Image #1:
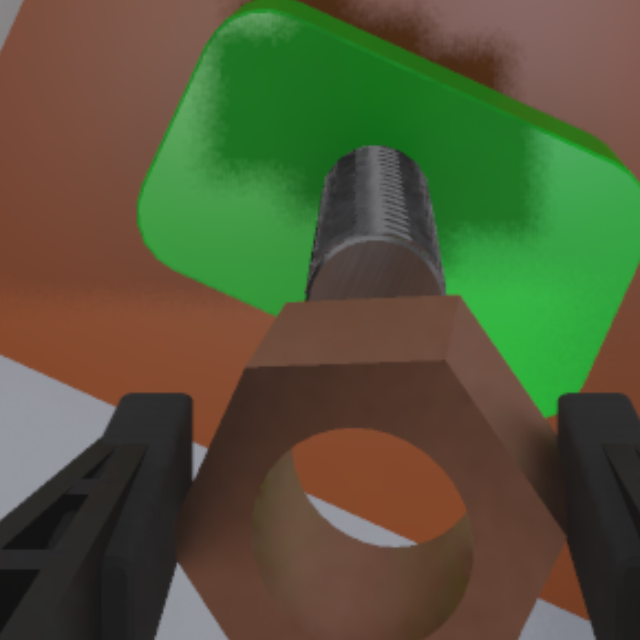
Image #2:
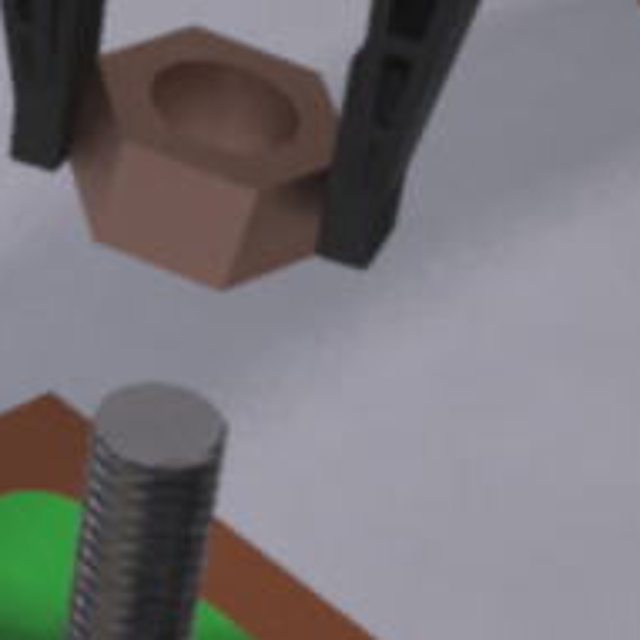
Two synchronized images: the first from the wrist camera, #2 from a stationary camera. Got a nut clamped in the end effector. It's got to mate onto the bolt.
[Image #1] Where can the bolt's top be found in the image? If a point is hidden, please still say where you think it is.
x=375, y=307
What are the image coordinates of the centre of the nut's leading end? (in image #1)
x=386, y=449
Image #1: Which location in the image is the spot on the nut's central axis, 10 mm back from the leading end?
x=372, y=499
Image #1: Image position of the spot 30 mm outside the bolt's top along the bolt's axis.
x=375, y=407
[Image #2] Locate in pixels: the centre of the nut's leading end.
x=190, y=206
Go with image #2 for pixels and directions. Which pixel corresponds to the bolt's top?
x=161, y=420
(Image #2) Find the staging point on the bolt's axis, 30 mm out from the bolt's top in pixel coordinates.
x=188, y=247
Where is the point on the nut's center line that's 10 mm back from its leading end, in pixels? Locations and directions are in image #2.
x=210, y=147
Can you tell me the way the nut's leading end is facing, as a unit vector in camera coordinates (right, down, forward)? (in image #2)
[-0.17, 0.72, 0.68]
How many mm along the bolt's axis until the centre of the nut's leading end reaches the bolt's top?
35.2 mm
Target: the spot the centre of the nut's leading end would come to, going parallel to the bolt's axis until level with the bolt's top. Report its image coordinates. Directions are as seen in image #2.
x=159, y=410
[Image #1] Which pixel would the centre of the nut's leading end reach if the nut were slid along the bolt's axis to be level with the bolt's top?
x=384, y=322
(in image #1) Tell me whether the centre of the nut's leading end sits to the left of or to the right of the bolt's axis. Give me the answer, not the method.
Right
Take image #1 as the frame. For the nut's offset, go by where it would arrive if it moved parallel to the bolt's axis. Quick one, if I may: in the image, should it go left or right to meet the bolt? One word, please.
left
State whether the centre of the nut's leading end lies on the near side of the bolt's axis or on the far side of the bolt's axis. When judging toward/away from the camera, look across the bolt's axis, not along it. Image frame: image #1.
Far side
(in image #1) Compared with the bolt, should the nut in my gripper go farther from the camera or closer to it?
It should go closer to the camera.
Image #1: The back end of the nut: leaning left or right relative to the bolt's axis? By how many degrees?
Left, 8.5 degrees
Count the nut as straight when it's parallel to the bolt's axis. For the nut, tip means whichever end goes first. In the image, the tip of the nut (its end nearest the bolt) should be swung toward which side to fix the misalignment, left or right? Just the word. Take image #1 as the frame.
left
